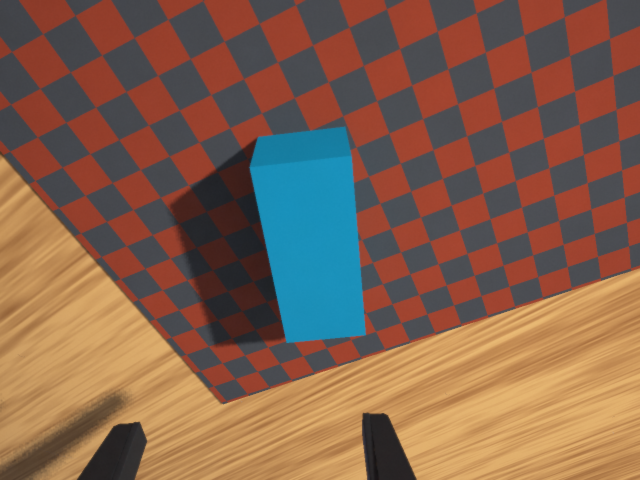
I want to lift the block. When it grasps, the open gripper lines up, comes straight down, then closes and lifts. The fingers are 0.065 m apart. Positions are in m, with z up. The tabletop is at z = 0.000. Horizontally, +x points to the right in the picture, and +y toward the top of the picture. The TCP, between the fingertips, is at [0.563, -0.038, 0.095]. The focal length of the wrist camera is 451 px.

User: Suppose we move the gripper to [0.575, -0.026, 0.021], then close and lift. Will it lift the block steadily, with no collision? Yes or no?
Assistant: Yes

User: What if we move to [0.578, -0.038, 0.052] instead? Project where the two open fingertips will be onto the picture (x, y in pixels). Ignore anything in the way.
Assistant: [217, 328] and [388, 321]

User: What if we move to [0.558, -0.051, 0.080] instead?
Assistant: [151, 416] and [341, 408]
